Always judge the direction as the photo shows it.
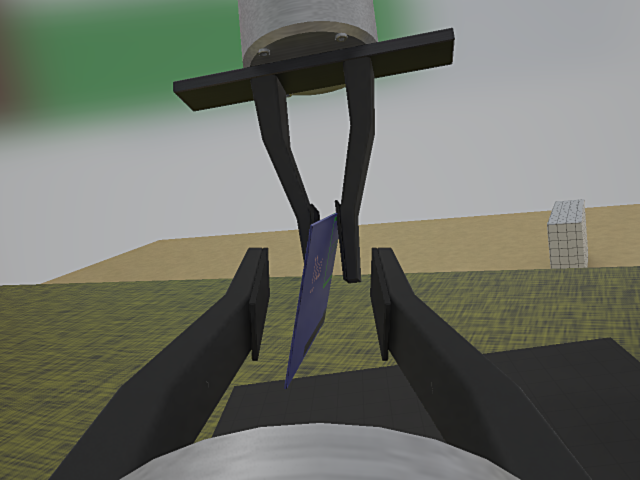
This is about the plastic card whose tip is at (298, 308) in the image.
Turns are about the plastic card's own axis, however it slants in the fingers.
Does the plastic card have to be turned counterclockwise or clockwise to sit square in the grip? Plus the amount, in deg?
counterclockwise, 18 degrees
